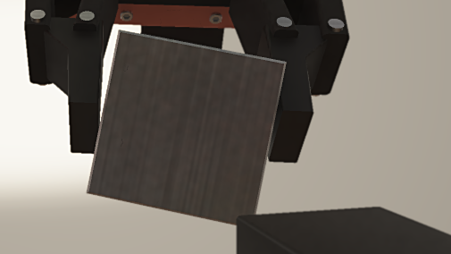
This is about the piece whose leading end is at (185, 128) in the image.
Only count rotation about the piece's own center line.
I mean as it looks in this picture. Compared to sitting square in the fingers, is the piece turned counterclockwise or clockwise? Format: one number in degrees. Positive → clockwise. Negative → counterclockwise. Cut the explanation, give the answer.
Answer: 9
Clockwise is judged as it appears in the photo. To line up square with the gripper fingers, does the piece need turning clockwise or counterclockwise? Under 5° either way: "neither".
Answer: Counterclockwise
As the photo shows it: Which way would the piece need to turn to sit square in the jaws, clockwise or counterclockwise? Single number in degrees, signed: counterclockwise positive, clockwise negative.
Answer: 9
